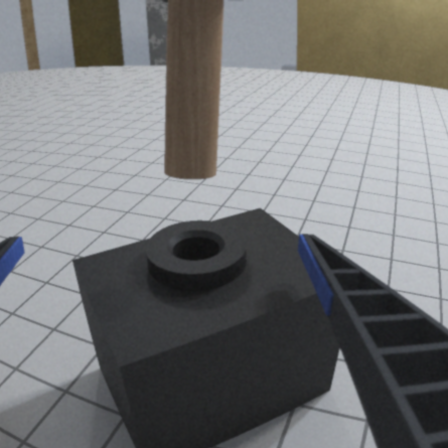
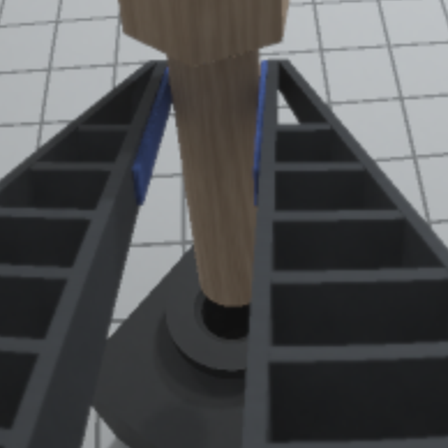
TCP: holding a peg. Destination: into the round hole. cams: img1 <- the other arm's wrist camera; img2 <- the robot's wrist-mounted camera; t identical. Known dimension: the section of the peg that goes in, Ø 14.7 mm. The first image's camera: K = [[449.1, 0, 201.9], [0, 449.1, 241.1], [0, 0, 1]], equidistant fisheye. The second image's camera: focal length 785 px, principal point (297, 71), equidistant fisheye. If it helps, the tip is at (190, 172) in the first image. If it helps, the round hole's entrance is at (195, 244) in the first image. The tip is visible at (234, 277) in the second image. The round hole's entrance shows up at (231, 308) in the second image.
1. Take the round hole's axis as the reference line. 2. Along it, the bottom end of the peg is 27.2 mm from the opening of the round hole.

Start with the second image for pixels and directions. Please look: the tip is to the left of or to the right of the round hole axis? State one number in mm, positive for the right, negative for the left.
1.7
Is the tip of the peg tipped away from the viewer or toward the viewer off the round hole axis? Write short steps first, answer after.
If it were straight, the peg would be seen about 27° from end-on
It's seen about 36° from end-on
Its rear end leans 36 - 27 = 9° away from the viewer, so its tip points toward the viewer
Answer: Toward
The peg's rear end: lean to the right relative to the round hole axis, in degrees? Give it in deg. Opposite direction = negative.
2
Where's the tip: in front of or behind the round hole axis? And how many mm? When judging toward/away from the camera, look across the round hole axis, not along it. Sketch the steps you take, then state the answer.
The second image: tip at (234, 277), round hole at (231, 308)
The first image: tip at (190, 172), round hole at (195, 244)
Let g be the gap along the axis, d the offset away from the second image's camera, and s the offset to the right in the second image
s ≈ 1.7 mm
In the second image it looks 6.3 mm out along the axis: 0.42 g + 0.91 d - 0.01 s = 6.3
In the first image it looks 20.1 mm out along the axis: 0.85 g + 0.49 d - 0.18 s = 20.1
Solving: g = 27.3 mm, d = -5.6 mm
Answer: In front, 5.6 mm
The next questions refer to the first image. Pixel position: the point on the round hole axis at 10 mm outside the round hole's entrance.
(194, 216)
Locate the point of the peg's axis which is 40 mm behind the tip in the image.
(195, 28)
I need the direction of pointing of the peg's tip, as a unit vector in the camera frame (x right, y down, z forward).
[-0.04, 0.92, 0.39]
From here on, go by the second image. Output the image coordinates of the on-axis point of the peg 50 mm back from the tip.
(216, 97)
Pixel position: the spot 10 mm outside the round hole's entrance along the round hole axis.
(228, 290)
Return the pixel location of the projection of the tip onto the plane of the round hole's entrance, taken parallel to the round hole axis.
(242, 327)
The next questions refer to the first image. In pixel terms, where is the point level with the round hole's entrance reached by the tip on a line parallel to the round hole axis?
(195, 254)
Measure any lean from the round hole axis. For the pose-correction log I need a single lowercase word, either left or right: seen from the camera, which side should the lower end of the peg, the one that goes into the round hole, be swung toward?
right
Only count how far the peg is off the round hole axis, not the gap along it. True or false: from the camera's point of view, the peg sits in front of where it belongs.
True
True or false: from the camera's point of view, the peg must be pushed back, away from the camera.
True
